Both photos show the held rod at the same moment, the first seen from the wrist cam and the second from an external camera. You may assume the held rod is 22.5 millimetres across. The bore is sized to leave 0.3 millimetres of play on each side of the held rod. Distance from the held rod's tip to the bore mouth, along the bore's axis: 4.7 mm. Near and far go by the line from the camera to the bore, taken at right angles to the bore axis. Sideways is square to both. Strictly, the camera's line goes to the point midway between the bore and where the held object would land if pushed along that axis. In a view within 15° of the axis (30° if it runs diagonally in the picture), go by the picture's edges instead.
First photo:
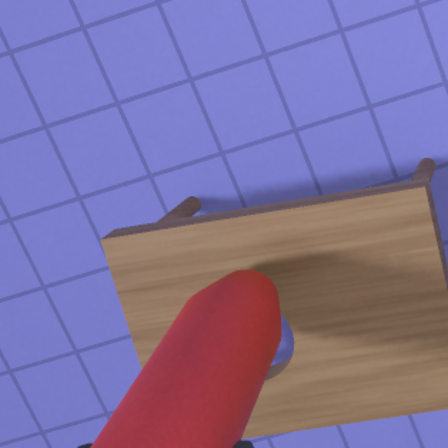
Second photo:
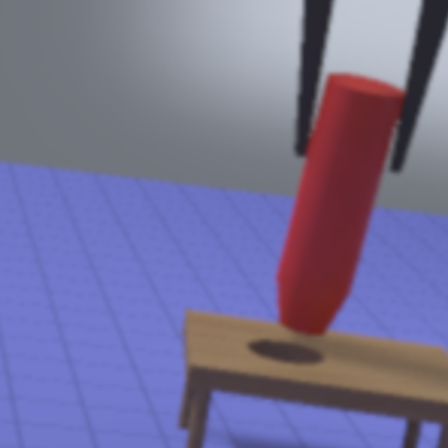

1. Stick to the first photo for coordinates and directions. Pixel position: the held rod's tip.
[247, 296]
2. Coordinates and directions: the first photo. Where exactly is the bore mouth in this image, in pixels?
[248, 341]
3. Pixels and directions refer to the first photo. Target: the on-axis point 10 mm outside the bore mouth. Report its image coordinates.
[232, 363]
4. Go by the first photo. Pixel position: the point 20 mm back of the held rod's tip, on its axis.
[221, 346]
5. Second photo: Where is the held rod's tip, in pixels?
[302, 326]
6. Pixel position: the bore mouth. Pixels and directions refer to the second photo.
[285, 351]
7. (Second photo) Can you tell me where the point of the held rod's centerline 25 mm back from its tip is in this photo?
[322, 247]
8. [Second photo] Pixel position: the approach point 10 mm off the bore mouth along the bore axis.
[291, 319]
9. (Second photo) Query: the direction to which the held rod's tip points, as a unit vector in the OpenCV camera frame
[-0.19, 0.92, 0.35]
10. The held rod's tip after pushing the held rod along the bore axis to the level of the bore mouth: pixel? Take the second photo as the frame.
[299, 341]
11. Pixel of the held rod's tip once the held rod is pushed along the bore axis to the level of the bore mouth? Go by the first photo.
[254, 287]
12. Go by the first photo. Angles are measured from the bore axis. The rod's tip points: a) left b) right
a
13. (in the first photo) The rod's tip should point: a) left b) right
b
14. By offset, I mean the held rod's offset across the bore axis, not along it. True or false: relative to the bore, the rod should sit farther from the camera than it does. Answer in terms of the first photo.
True
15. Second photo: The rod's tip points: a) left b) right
a
